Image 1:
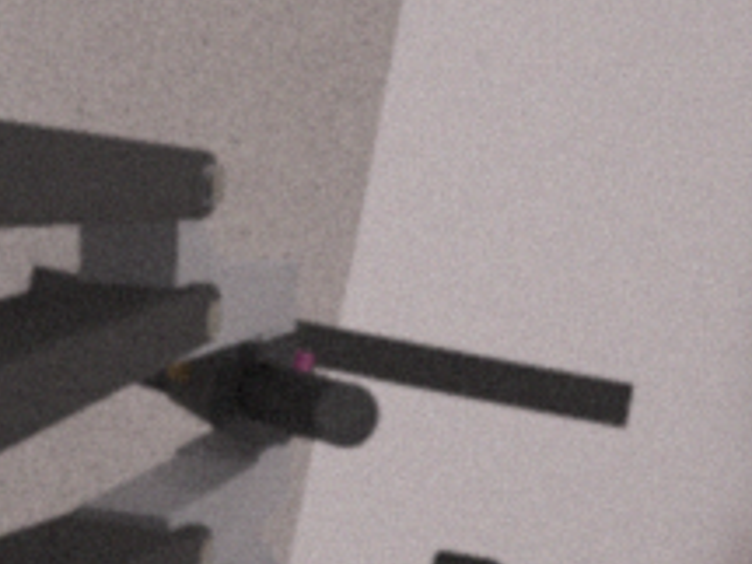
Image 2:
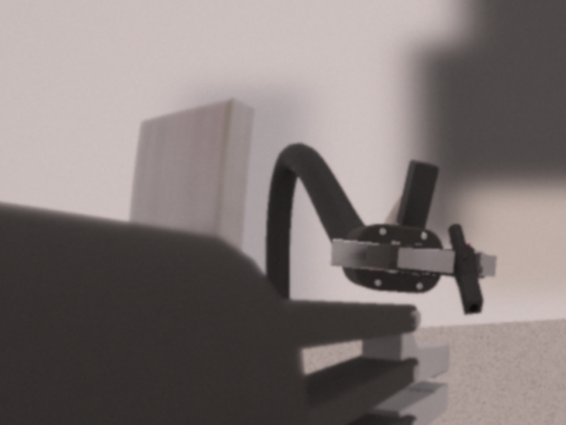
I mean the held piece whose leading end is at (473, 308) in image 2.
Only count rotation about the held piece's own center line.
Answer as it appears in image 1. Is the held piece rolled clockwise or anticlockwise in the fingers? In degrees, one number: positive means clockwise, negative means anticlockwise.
17.5
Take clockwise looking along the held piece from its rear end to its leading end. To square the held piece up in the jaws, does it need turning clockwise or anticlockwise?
Anticlockwise
